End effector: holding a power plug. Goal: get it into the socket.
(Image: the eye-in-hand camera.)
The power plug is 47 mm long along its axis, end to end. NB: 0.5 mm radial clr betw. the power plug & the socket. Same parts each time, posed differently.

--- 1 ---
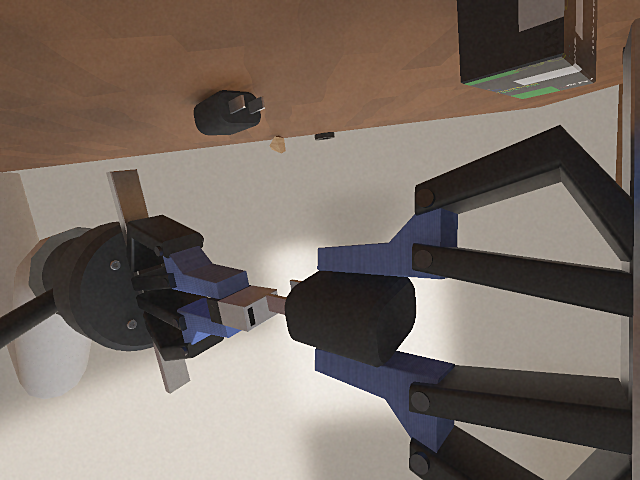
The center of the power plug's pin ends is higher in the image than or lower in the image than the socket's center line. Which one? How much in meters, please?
Higher, 0.0068 m

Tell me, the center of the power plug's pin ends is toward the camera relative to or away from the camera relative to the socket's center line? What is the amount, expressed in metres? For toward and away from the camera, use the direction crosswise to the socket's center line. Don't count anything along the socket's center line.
Toward, 0.0033 m

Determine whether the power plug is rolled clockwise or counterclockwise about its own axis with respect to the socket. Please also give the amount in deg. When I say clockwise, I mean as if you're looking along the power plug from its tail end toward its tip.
Counterclockwise, 3 degrees

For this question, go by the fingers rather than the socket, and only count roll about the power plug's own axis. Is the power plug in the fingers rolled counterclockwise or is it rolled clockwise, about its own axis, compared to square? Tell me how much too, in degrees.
Counterclockwise, 20 degrees

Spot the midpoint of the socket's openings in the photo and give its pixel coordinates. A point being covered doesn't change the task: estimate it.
(263, 309)

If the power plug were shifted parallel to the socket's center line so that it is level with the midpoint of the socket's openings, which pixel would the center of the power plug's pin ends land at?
(261, 291)

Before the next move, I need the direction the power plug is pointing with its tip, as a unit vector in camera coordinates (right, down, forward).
[-0.79, -0.06, 0.61]

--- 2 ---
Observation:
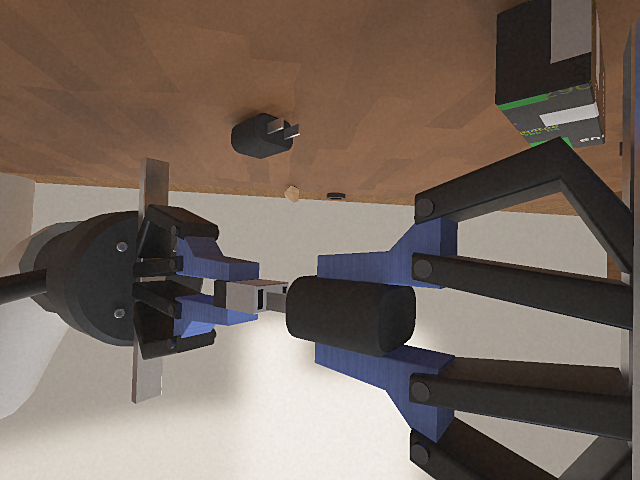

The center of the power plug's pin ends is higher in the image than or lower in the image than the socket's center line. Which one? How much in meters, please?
0.0000 m

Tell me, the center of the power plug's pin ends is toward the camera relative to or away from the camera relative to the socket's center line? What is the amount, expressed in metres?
0.0000 m

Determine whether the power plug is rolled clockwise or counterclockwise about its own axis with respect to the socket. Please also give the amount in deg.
0 degrees

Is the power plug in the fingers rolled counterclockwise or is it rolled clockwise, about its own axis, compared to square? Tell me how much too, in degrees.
0 degrees

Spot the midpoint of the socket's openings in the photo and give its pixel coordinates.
(272, 297)

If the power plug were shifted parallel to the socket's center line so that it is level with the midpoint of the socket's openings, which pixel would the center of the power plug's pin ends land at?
(272, 297)

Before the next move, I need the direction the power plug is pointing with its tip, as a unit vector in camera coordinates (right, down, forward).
[-0.80, -0.01, 0.60]

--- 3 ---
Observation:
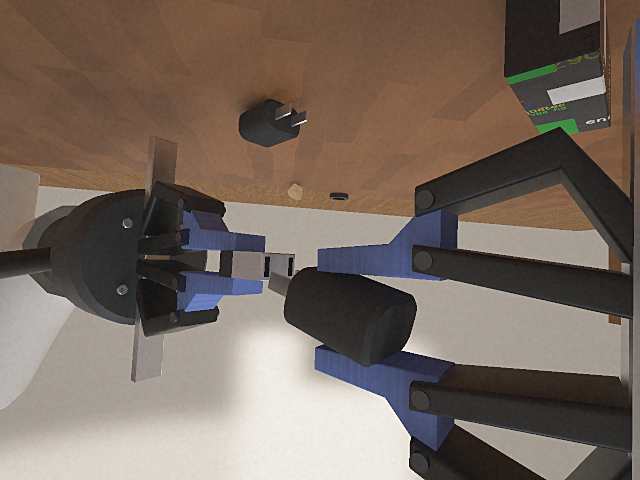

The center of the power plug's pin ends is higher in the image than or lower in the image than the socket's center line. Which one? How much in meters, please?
Lower, 0.0041 m

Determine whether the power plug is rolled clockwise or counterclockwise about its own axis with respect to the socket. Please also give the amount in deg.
Counterclockwise, 2 degrees

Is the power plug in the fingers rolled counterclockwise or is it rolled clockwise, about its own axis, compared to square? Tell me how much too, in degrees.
0 degrees

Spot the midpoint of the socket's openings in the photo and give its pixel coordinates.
(279, 266)

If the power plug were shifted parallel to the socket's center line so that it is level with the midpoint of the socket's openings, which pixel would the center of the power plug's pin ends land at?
(278, 277)

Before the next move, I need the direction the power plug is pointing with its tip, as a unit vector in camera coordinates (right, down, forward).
[-0.75, -0.25, 0.61]

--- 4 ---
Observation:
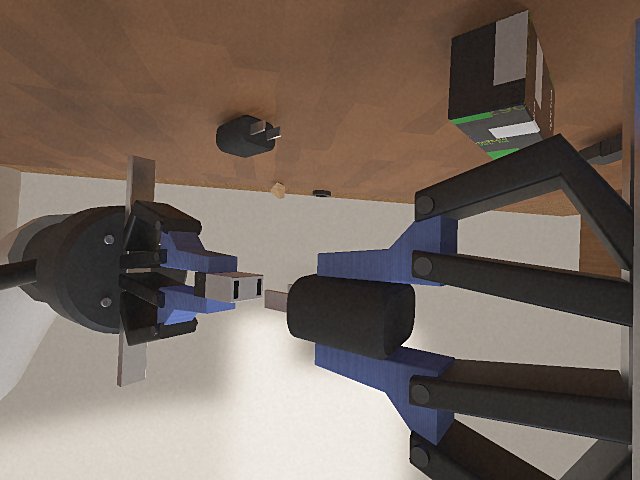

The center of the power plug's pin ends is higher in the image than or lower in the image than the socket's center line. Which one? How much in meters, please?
Lower, 0.0008 m

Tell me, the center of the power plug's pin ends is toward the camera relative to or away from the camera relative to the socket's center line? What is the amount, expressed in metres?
Toward, 0.0050 m

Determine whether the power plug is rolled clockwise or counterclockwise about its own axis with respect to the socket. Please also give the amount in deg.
Counterclockwise, 4 degrees

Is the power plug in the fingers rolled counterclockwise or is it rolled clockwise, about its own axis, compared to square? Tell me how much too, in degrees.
Counterclockwise, 4 degrees

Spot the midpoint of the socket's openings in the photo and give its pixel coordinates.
(248, 288)

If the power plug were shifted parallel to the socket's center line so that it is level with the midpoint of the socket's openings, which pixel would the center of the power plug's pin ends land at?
(238, 288)

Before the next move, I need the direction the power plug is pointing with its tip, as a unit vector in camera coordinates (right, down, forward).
[-0.84, -0.06, 0.55]

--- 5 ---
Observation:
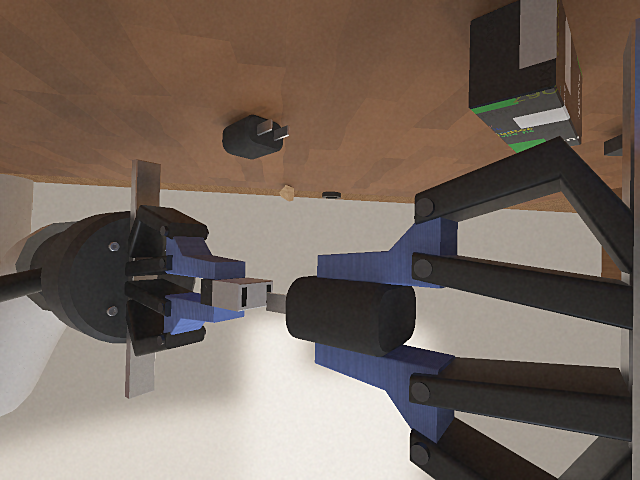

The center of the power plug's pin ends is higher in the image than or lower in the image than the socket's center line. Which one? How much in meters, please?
Lower, 0.0002 m

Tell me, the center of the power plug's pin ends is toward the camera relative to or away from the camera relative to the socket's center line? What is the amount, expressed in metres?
Away, 0.0004 m

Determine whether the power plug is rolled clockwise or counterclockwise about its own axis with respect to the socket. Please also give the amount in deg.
0 degrees

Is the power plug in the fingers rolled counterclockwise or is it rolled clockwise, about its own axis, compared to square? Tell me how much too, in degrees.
0 degrees

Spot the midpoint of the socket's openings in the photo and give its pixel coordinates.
(256, 295)

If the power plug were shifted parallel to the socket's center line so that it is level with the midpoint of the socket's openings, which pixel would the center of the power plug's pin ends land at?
(257, 295)

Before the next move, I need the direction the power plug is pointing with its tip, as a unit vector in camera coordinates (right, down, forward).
[-0.80, 0.00, 0.60]

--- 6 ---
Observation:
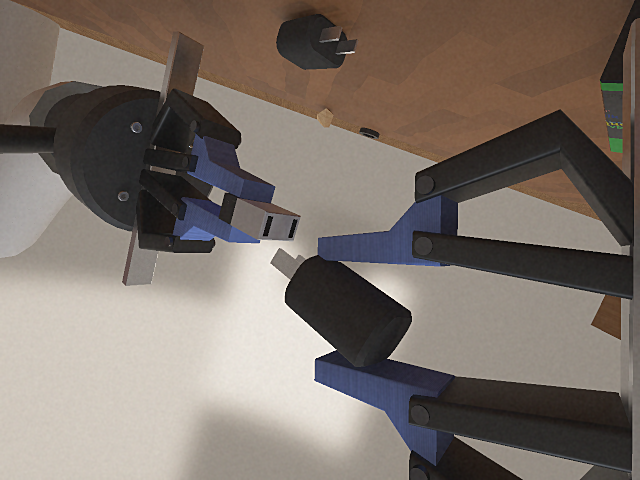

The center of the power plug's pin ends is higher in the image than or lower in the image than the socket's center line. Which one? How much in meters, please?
Lower, 0.0091 m

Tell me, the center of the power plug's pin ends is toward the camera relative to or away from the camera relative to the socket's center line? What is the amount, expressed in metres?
Away, 0.0068 m

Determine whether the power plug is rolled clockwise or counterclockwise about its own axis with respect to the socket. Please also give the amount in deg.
Clockwise, 13 degrees

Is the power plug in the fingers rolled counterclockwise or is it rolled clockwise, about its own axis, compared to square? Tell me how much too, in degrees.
Clockwise, 12 degrees

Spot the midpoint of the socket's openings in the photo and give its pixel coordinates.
(280, 227)

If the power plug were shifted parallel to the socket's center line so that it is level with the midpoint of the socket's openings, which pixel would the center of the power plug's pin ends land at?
(280, 255)

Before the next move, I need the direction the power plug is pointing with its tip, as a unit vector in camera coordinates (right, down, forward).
[-0.70, -0.48, 0.52]

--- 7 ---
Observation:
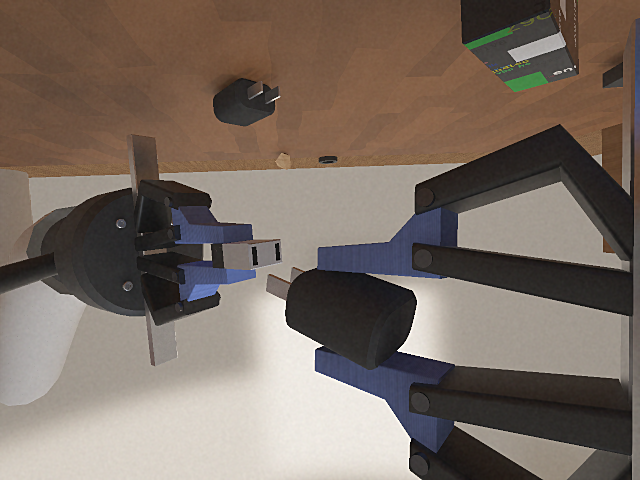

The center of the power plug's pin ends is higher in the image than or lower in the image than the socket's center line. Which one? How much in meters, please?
Lower, 0.0091 m

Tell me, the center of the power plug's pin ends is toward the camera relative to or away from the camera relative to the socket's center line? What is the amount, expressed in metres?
Toward, 0.0045 m

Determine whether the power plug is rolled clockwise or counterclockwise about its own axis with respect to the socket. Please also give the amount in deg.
Counterclockwise, 2 degrees

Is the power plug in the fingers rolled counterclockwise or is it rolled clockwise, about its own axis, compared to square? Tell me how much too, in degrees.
Counterclockwise, 9 degrees

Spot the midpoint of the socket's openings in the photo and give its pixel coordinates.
(266, 253)

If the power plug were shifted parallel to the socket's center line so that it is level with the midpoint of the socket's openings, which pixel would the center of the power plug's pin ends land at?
(256, 276)

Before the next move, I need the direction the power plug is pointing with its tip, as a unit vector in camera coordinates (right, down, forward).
[-0.79, -0.26, 0.55]

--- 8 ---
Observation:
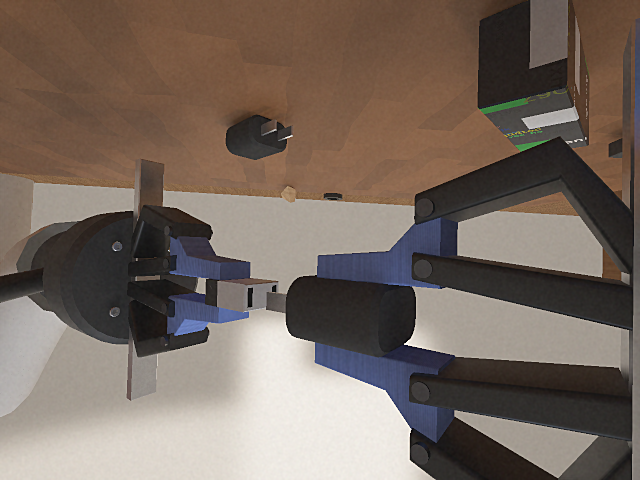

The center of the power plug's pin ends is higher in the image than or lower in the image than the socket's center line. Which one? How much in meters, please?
0.0000 m

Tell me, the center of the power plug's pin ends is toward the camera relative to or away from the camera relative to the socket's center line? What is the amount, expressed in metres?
0.0000 m

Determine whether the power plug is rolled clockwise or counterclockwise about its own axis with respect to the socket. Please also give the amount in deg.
0 degrees

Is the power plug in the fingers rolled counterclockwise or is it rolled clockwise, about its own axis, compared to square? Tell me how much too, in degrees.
0 degrees

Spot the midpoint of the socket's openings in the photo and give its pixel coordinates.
(262, 295)

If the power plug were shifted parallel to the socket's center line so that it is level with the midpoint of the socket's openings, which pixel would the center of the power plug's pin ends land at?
(262, 295)

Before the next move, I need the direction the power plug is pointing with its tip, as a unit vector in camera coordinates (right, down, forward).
[-0.80, -0.01, 0.60]
